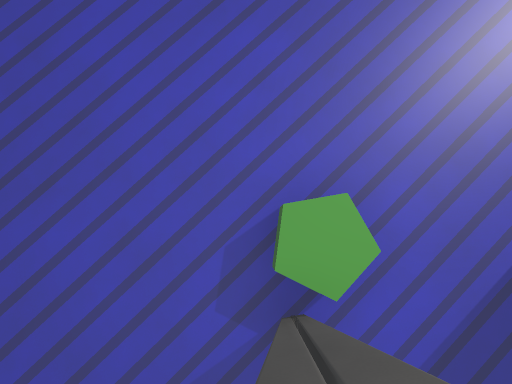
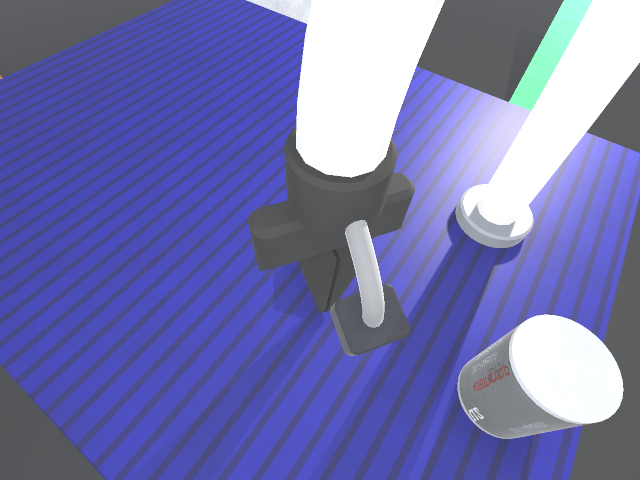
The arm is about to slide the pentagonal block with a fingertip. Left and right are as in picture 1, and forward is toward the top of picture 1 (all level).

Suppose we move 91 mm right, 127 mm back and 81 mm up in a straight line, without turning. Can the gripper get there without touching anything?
Yes.
